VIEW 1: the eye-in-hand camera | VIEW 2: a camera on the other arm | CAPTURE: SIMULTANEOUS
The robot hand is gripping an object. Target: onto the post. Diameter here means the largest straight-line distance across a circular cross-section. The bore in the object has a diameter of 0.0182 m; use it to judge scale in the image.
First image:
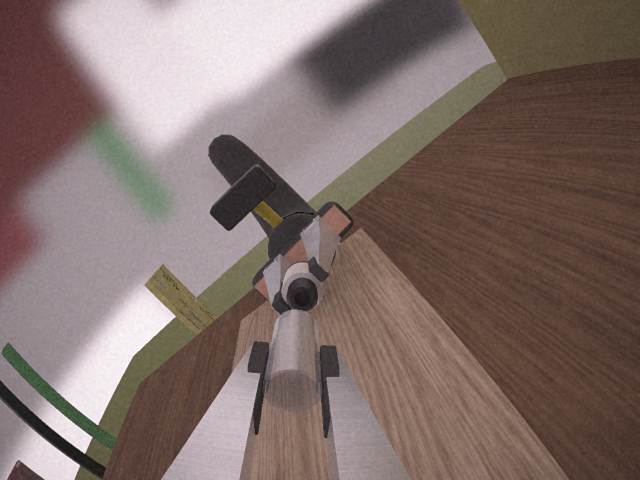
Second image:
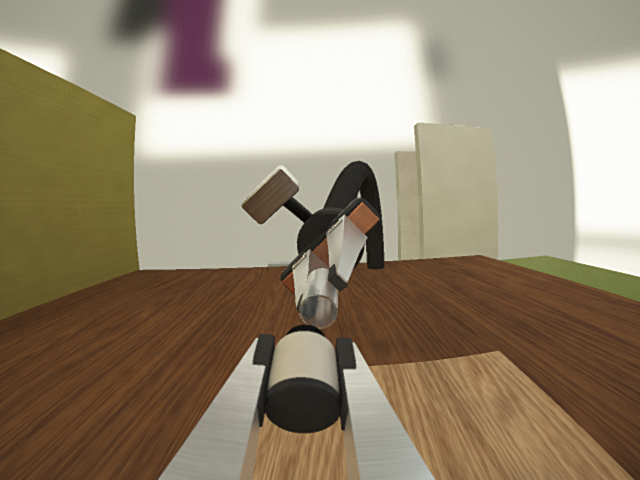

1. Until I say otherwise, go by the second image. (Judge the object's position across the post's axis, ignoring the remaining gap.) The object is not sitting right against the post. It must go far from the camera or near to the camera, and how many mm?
Near to the camera, by 2.4 mm.

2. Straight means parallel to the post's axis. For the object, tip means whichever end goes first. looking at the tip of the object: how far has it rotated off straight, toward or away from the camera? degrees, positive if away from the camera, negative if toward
-4°

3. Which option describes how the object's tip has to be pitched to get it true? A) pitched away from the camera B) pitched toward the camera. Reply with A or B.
A

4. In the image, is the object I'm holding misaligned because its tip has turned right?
No

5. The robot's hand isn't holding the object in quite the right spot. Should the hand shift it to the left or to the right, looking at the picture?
It should shift it to the left.

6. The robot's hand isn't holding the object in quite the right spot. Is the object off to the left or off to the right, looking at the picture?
It's off to the right.

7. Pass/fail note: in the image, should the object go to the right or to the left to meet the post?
To the left
